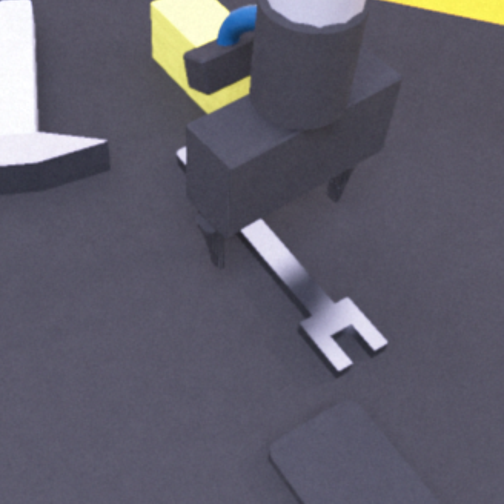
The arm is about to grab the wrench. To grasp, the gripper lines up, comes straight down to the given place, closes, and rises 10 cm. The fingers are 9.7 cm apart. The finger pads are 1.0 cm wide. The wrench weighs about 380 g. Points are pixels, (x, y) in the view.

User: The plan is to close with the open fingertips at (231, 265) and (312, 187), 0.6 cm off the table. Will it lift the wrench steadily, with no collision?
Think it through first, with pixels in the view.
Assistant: Way in: clear.
The fingers overlap it by 0.5 cm from their tips.
Width at the pads: 2.3 cm
Once gripped, the pads press on it about 20° from head-on.
Weight: about 380 g
Center of mass: (273, 256), 1.8 cm horizontally from the middle of where it's gripped
That's more twist than the pads can resist.
Answer: No.
